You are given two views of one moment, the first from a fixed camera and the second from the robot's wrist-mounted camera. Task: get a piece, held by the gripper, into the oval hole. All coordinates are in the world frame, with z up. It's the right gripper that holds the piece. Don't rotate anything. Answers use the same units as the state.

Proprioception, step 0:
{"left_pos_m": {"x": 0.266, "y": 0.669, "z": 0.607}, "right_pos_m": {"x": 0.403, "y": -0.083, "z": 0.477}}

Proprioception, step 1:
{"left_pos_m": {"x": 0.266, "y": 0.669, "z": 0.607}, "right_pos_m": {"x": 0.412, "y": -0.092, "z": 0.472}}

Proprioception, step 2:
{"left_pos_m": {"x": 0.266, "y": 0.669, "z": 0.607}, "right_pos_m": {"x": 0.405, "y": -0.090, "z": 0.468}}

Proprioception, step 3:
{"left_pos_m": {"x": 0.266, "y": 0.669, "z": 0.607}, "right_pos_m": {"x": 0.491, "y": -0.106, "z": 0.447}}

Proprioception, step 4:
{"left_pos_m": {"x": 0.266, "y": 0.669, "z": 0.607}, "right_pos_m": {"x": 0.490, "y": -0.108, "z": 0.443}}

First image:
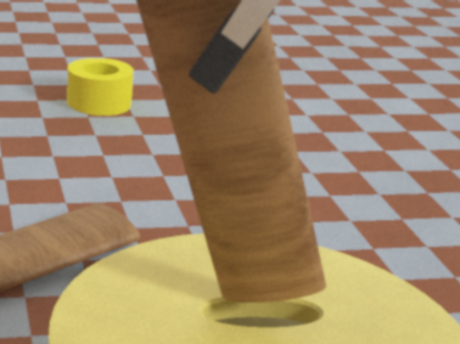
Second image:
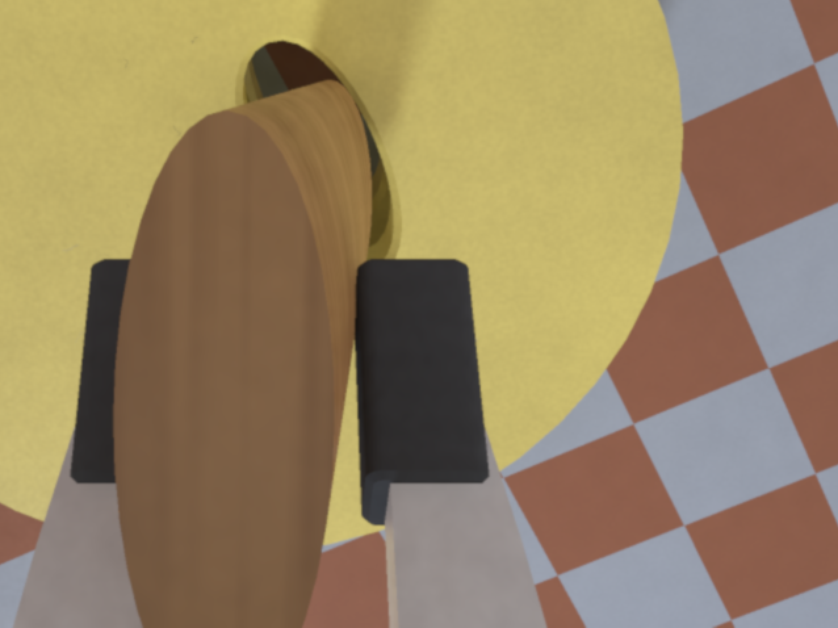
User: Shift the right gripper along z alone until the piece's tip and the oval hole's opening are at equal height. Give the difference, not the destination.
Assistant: {"x": 0.000, "y": 0.000, "z": -0.007}
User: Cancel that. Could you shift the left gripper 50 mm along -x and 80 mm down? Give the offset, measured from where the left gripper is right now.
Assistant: {"x": -0.050, "y": 0.000, "z": -0.080}
